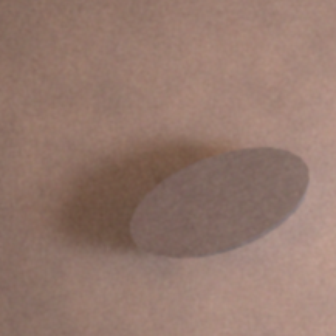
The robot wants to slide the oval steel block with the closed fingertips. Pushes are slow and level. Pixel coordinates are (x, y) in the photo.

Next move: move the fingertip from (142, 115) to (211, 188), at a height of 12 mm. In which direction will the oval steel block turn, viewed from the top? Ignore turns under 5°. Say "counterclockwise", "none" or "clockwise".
none
